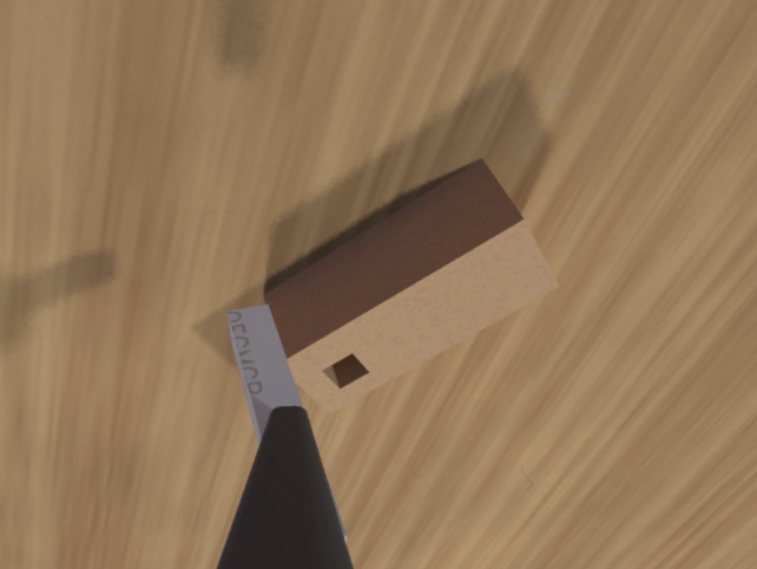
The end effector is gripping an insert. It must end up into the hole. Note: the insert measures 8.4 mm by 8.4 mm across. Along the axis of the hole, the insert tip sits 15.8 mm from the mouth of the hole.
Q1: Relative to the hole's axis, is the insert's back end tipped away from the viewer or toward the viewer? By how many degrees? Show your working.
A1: If it were straight, the insert would be seen about 41° from end-on
It's seen about 39° from end-on
Its back end leans 41 - 39 = 2° toward the viewer, so its tip points away from the viewer
Answer: Toward, 2°
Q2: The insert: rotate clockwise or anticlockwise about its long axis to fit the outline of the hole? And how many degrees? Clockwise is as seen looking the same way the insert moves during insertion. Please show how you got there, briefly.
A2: Across its tip, its midline runs from (231, 325) to (266, 319)
Matched to the hole, that would run from (235, 331) to (263, 312)
So it's rolled about 31° clockwise
Answer: Anticlockwise, 31°
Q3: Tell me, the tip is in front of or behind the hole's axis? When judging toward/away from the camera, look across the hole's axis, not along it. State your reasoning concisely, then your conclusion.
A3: Tip at (248, 322), hole at (346, 371)
Gap along the axis ≈ 15.8 mm
Pushed straight in, it lands at (240, 275)
Its miss has a component of 117.9 px toward the viewer
Scale that way ≈ 3.1 px/mm
Offset = 117.9 / 3.1 = 38.0 mm
Answer: In front
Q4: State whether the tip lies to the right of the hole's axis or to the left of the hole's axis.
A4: Left
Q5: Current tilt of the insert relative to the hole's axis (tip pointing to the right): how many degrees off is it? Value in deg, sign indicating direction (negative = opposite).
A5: -4
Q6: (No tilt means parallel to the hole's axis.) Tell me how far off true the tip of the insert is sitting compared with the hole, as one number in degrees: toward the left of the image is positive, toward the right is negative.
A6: 4°
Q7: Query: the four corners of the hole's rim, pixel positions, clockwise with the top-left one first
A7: (321, 370), (352, 353), (369, 372), (339, 389)
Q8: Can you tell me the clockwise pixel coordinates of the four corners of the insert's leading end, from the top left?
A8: (229, 311), (265, 305), (267, 332), (233, 338)
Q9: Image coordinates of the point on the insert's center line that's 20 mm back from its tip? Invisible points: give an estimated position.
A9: (268, 387)
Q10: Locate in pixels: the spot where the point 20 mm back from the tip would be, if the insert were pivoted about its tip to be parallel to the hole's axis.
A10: (261, 391)
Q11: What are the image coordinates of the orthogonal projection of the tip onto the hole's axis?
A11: (359, 417)
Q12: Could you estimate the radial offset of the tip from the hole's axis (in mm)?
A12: 42.5 mm
